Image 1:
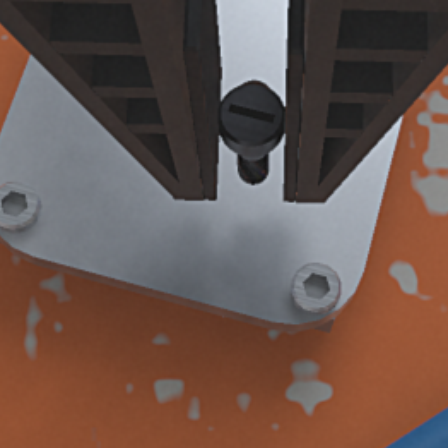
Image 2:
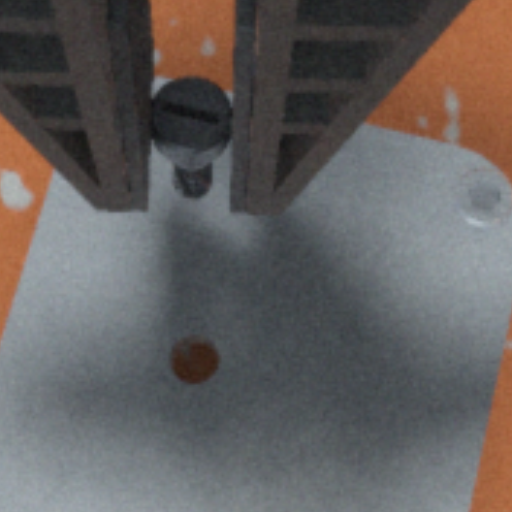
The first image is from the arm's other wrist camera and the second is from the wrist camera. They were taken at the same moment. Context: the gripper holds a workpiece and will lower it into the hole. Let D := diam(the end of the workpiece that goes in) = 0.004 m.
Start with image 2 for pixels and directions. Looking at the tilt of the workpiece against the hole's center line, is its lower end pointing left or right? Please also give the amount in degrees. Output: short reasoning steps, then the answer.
Lower end at [193, 182]
10 mm back along its center line: [191, 148]
If it were straight, that would be at [186, 151]
The difference has a component of 5.6 px right
At about 10.49 px/mm, that's 5.6 / 10.49 = 0.5 mm
Its back end leans asin(0.5 / 10) = 3° that way, so its lower end points left
Answer: 3° left
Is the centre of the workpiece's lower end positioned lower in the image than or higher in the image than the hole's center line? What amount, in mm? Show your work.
Lower end at [193, 182], hole at [194, 359]
Gap along the axis ≈ 12.5 mm
Pushed straight in, it lands at [200, 216]
Its miss has a component of 143.4 px up in the image
Scale that way ≈ 9.19 px/mm
Offset = 143.4 / 9.19 = 15.6 mm
Answer: 15.6 mm higher
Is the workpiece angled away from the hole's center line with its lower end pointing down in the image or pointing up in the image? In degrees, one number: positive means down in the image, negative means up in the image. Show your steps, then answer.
Lower end at [193, 182]
10 mm back along its center line: [191, 148]
If it were straight, that would be at [186, 151]
The difference has a component of 3.5 px up in the image
At about 9.98 px/mm, that's 3.5 / 9.98 = 0.4 mm
Its back end leans asin(0.4 / 10) = 2° that way, so its lower end points down in the image
Answer: 2
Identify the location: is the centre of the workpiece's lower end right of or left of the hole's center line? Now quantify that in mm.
0.4 mm right
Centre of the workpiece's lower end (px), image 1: [253, 170]
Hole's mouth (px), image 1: [254, 97]
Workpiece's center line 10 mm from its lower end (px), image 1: [252, 142]
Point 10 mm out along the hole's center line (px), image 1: [257, 65]
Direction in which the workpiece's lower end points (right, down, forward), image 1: [-0.04, 0.36, 0.93]
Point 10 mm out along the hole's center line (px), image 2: [188, 340]
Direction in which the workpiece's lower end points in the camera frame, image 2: [-0.04, 0.36, 0.93]
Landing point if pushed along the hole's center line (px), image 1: [249, 204]
